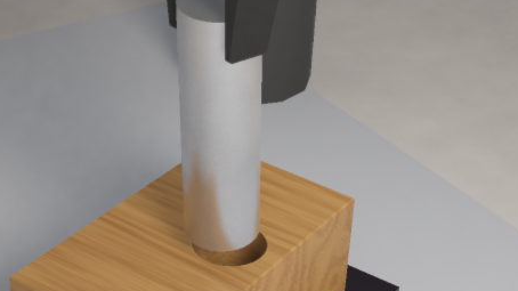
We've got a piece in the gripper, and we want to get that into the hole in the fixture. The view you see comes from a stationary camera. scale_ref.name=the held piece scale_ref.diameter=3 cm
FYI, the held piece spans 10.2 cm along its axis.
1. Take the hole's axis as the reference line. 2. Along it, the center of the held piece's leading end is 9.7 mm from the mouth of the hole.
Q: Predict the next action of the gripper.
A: Swing the piece's back end 2 deg right and 5 deg to the far side, pivoting on its tip. Shift the piece 3.3 mm right and 2.4 mm to the far side. Then push it straight in.
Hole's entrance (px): [229, 243]
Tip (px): [222, 226]
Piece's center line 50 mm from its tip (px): [220, 123]
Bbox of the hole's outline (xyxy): [191, 222, 267, 266]
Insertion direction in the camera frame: [-0.07, 0.84, 0.54]
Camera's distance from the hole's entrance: 50.6 cm
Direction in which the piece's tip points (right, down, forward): [-0.03, 0.79, 0.61]
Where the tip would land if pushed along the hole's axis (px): [221, 246]
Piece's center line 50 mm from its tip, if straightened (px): [226, 117]
